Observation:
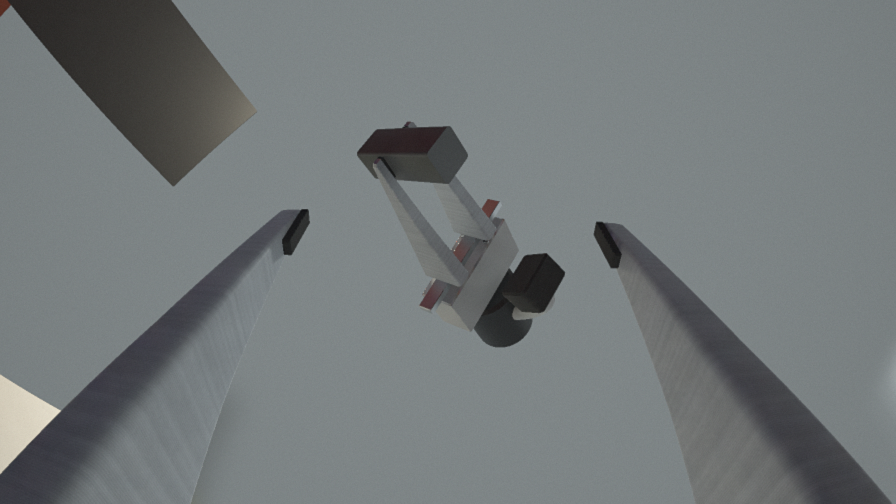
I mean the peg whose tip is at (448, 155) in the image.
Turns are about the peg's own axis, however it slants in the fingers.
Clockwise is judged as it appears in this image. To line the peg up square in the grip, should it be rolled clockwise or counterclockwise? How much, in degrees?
0°

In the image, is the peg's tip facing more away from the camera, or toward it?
Toward
